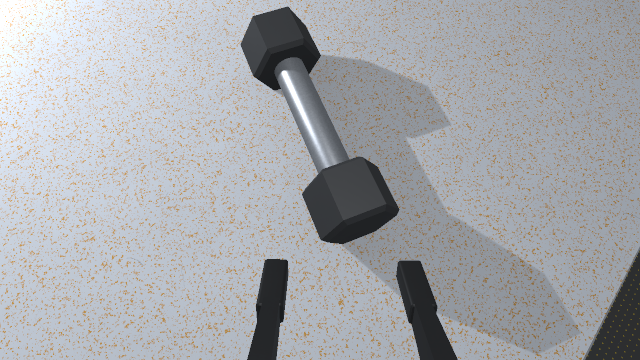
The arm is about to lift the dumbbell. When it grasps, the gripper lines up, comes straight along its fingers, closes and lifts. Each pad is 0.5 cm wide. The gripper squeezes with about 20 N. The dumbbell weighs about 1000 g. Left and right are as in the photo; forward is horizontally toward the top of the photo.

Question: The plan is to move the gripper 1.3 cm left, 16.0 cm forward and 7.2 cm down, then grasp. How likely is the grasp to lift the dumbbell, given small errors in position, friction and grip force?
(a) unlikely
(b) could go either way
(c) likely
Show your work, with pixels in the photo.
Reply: Open fingertips: (282, 58) and (340, 59)
Their height above the table: 5.4 cm
Way in: clear.
Between the pads: nothing. They close 2.0 cm short of it.
Answer: a
